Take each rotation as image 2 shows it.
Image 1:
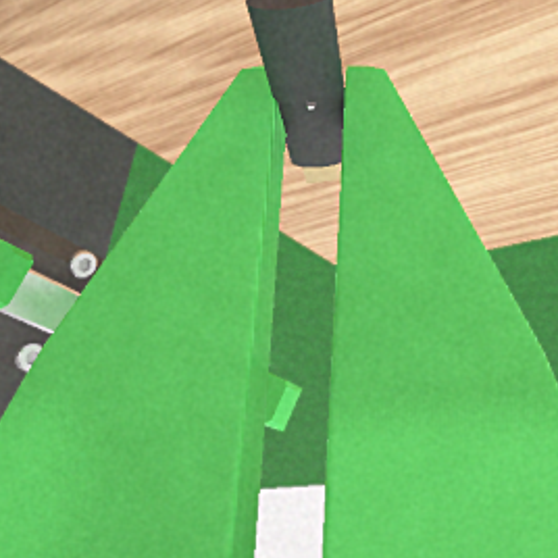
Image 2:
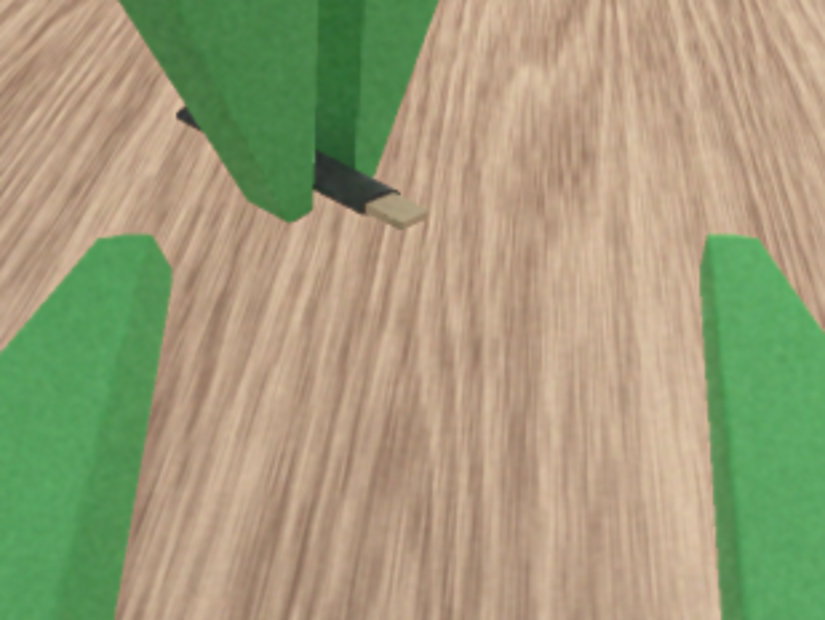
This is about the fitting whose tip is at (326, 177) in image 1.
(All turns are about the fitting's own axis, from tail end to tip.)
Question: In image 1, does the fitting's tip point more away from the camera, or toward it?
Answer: away
